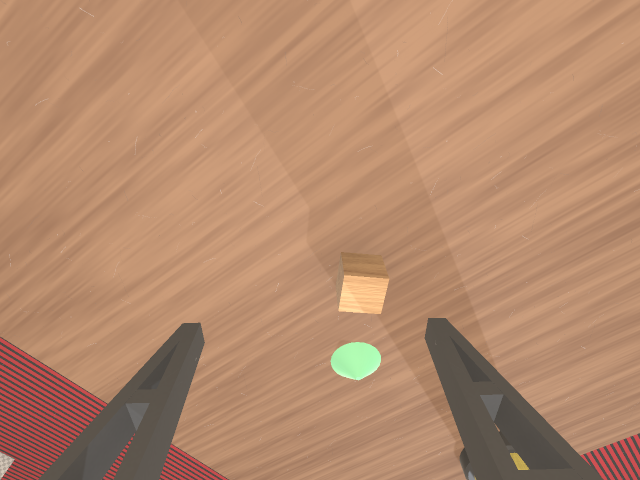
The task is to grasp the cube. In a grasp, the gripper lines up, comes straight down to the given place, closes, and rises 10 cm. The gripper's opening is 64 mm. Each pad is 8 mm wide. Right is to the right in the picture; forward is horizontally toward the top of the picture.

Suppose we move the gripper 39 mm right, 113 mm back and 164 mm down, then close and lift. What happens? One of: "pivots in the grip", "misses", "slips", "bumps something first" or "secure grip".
secure grip

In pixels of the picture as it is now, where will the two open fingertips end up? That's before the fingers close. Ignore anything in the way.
(322, 295) and (398, 294)

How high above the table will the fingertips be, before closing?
11 mm

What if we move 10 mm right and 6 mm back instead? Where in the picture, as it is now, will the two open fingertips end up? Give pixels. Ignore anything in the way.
(238, 349) and (456, 344)

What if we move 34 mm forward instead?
(180, 226) and (446, 222)

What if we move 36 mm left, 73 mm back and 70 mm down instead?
(191, 343) and (306, 341)

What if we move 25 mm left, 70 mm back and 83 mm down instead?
(216, 324) and (326, 322)
